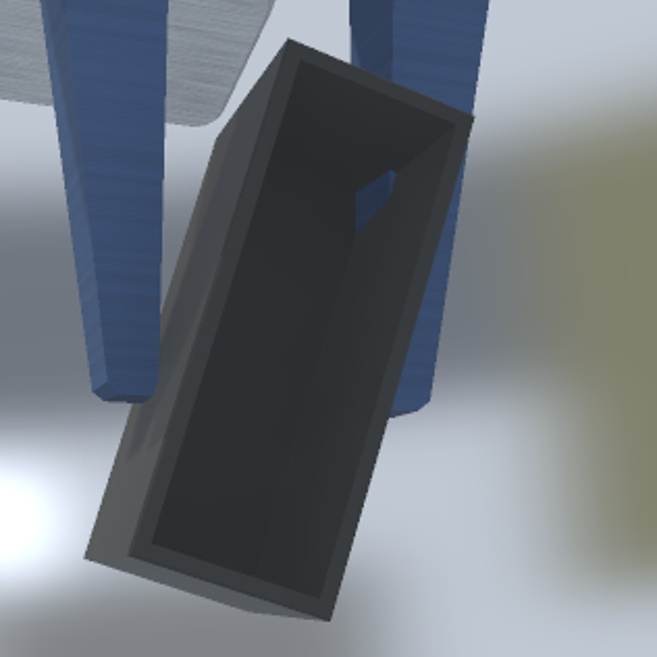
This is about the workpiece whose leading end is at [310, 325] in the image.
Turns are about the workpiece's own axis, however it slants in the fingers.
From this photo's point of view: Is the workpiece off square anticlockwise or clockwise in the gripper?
Clockwise
